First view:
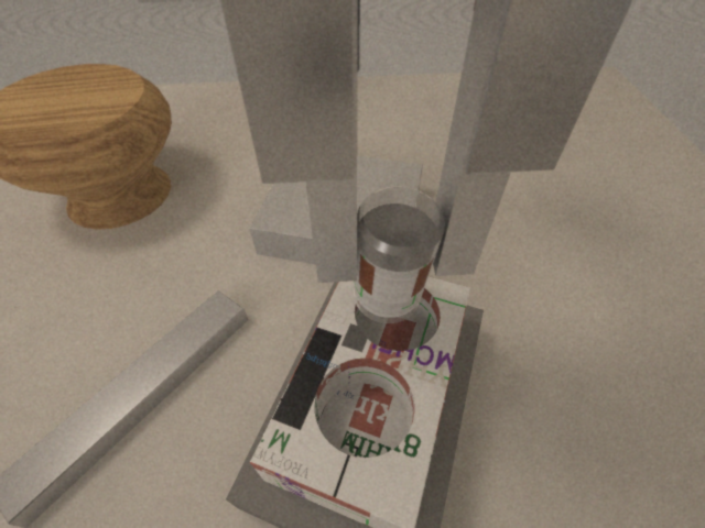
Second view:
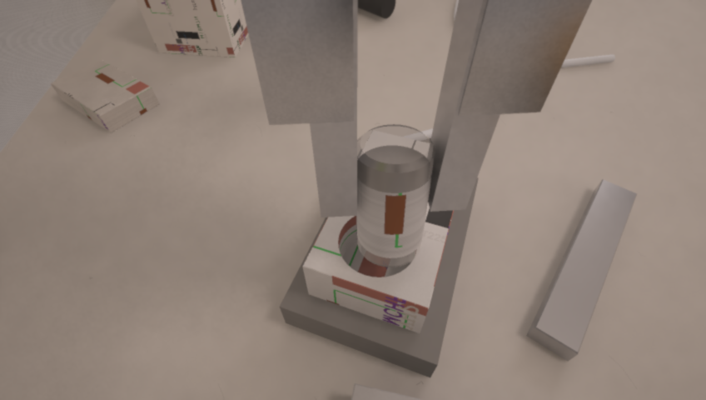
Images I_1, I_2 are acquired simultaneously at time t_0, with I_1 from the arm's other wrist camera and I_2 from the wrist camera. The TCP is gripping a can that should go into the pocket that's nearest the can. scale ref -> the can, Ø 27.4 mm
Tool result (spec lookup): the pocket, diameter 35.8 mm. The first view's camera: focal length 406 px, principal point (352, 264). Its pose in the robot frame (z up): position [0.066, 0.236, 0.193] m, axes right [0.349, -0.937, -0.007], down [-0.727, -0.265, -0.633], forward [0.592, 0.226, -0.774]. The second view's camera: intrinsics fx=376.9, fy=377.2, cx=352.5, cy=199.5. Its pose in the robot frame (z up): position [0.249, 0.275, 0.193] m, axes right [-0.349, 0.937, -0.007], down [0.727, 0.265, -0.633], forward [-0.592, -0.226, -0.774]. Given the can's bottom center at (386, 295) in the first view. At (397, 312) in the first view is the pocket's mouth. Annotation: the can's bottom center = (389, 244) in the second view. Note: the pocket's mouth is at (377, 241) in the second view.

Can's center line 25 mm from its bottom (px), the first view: (392, 263)
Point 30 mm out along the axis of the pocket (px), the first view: (403, 267)
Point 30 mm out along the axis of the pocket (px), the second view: (380, 199)
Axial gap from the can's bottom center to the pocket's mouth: 5.4 mm
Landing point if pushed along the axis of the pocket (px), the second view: (388, 250)
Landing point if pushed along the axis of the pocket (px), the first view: (385, 302)

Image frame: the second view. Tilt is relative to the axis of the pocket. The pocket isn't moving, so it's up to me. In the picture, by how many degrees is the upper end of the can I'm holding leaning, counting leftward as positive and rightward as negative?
2°

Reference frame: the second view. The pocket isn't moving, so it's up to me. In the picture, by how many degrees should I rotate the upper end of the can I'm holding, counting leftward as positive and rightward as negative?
-2°

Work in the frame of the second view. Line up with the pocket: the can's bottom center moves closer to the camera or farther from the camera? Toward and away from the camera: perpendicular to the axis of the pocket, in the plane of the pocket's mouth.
Farther

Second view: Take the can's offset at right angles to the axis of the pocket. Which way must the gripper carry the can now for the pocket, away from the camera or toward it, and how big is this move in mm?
Away from the camera, 4.2 mm.

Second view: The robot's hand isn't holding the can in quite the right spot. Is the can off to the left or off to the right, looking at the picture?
It's off to the right.

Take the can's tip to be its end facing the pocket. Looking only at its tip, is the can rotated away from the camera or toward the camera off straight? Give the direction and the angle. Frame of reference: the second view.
Toward the camera, 7°

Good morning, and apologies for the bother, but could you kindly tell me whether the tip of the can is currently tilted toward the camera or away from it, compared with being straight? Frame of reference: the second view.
Toward
